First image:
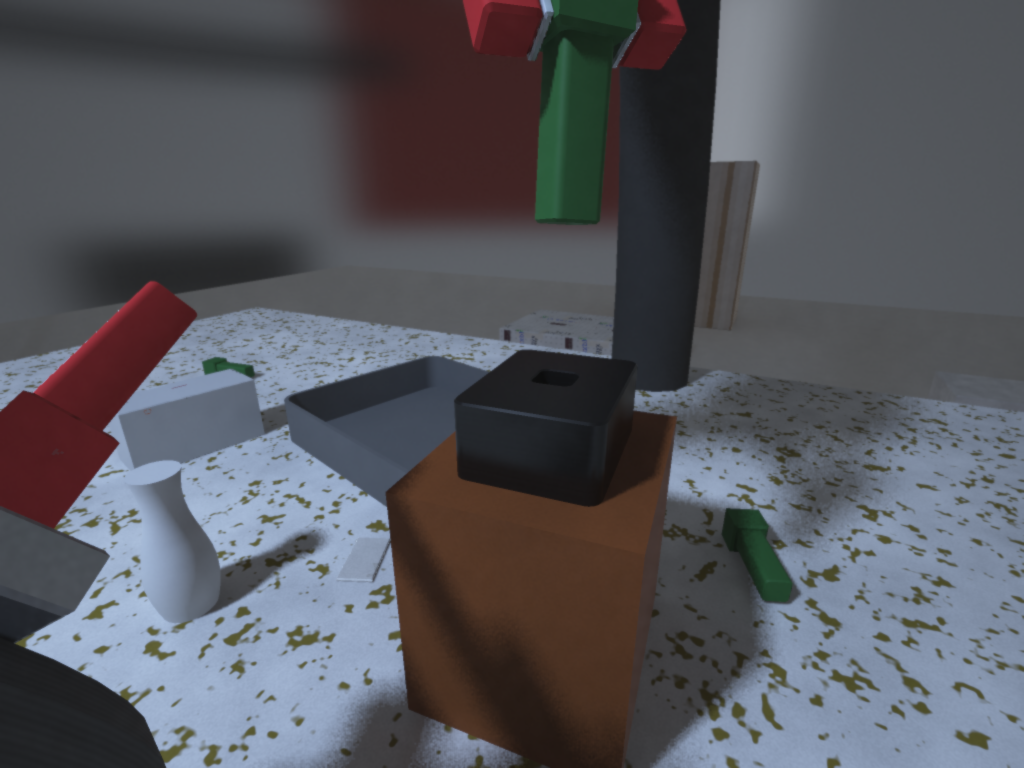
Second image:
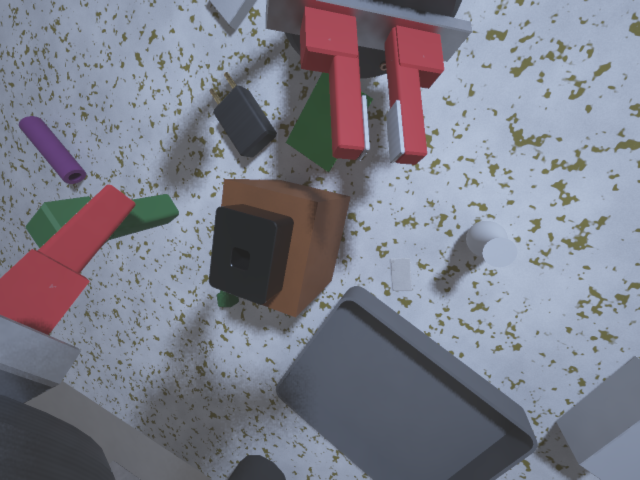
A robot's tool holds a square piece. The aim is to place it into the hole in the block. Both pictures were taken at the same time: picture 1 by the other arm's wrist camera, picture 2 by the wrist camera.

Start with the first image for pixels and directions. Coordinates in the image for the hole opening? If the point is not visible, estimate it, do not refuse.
(555, 377)

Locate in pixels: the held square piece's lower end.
(566, 223)

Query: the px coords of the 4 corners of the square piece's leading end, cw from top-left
(535, 223), (555, 221), (599, 224), (576, 225)

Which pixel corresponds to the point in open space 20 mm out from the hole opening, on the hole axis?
(557, 307)

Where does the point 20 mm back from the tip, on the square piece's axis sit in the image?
(573, 109)

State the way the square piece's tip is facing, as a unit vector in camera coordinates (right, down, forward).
[-0.04, 0.96, 0.26]

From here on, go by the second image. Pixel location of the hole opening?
(239, 259)

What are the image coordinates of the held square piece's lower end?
(167, 208)

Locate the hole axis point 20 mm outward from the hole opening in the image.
(217, 268)

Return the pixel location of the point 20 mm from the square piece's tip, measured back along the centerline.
(124, 218)

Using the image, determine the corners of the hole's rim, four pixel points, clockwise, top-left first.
(232, 246), (250, 252), (247, 271), (230, 265)

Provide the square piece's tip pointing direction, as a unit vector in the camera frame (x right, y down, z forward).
[0.35, -0.30, 0.89]

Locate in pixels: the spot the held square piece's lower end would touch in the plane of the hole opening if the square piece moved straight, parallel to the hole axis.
(230, 202)

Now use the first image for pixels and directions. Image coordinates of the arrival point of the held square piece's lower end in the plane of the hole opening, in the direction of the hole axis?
(559, 426)

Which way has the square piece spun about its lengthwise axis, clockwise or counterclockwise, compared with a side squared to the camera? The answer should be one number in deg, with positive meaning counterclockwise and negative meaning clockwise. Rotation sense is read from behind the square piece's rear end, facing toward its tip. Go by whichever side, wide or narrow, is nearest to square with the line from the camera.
26.3

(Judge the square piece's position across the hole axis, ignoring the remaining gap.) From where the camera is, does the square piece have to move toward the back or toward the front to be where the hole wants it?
back

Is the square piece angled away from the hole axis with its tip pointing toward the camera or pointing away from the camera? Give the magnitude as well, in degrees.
5.7 degrees toward

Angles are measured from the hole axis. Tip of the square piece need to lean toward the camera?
No

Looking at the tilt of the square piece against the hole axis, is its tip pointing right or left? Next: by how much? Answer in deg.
1.7 degrees left

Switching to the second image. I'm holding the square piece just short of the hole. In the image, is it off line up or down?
up

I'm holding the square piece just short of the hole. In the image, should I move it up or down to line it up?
down
